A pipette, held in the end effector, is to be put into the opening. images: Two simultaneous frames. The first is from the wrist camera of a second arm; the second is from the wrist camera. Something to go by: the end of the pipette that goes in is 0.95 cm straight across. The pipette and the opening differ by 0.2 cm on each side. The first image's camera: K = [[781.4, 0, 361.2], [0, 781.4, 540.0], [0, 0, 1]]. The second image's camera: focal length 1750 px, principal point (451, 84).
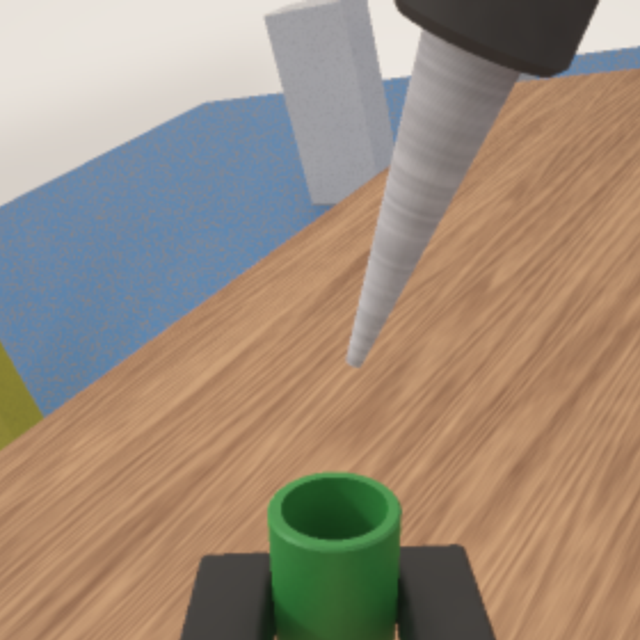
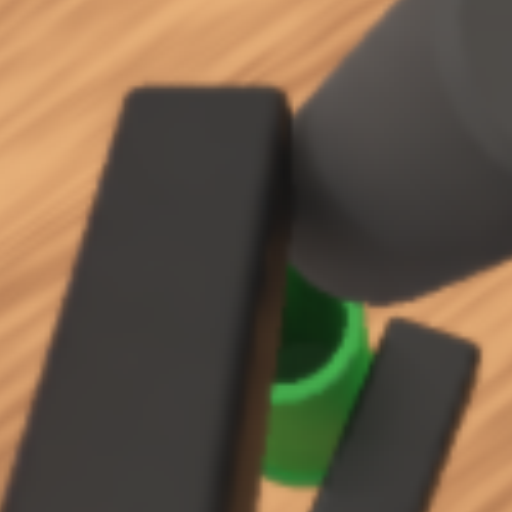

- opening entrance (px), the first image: (334, 507)
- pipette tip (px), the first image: (353, 362)
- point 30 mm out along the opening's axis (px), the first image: (331, 267)
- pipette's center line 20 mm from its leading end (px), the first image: (420, 186)
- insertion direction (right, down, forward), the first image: [-0.01, 0.79, 0.62]
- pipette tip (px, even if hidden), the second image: (292, 252)
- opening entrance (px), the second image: (280, 318)
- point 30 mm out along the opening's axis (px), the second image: (249, 216)
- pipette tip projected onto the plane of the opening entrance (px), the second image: (307, 312)
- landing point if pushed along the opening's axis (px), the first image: (352, 499)
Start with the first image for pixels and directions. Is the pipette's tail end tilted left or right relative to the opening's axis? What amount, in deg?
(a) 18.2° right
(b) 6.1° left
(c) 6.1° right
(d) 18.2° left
a
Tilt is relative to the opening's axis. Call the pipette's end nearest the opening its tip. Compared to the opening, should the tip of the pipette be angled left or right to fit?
Right.
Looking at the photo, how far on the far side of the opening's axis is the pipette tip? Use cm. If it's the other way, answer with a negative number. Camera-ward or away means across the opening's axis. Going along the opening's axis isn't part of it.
+0.16
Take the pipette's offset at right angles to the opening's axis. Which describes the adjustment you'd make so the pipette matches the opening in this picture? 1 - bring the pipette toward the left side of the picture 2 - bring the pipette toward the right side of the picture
1
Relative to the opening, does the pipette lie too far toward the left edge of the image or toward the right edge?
It lies too far toward the right edge.
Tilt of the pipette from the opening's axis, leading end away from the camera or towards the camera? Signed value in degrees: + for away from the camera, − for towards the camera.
+4.4
